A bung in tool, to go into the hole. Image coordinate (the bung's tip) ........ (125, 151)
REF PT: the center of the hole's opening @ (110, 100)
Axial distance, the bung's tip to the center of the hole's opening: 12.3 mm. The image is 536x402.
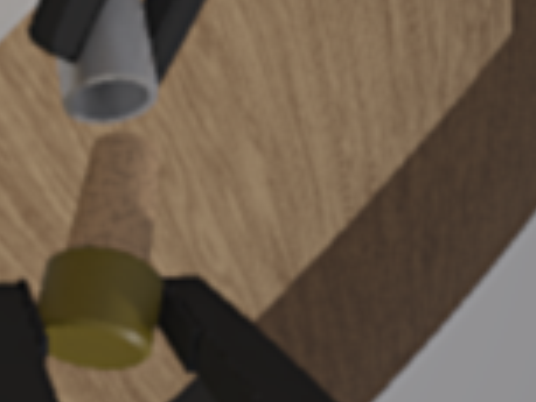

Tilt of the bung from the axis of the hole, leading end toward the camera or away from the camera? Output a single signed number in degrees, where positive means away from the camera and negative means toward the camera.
9
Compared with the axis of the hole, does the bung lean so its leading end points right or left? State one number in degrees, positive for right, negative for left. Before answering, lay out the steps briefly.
Leading end at (125, 151)
30 mm back along its center line: (99, 296)
If it were straight, that would be at (146, 305)
The difference has a component of 44.6 px left
At about 5.81 px/mm, that's 44.6 / 5.81 = 7.7 mm
Its tail end leans asin(7.7 / 30) = 15° that way, so its leading end points right
=> 15
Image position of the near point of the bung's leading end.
(124, 131)
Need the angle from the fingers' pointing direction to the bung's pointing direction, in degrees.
46 degrees
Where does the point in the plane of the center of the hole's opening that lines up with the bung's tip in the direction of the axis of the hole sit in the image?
(117, 95)
